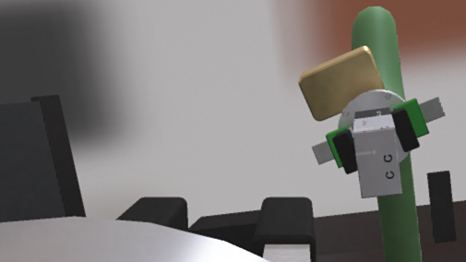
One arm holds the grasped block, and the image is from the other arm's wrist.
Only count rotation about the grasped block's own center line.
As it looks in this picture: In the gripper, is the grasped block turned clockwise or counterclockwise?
clockwise
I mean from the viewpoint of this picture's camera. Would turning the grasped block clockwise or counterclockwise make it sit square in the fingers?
counterclockwise
